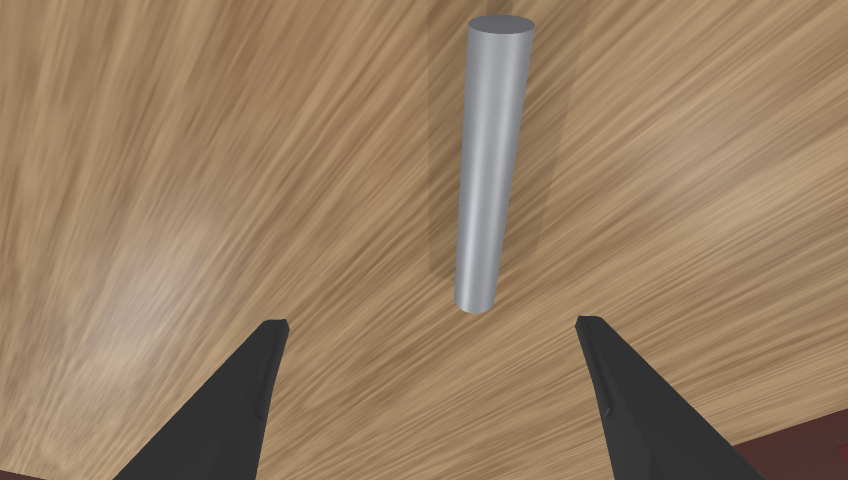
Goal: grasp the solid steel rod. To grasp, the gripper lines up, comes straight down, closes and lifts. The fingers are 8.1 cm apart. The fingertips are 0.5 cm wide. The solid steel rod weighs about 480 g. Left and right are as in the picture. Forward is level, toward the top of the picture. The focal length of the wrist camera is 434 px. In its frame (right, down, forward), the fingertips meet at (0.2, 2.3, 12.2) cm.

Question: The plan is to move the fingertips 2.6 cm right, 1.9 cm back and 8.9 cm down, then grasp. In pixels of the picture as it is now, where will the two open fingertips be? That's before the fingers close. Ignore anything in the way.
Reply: (397, 193) and (572, 190)

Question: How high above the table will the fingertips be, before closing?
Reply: 1.0 cm

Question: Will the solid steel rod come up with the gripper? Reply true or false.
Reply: true

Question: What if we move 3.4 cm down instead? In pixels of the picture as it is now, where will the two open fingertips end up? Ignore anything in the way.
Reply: (311, 243) and (550, 239)

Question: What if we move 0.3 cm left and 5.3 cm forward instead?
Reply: (217, 160) and (622, 154)
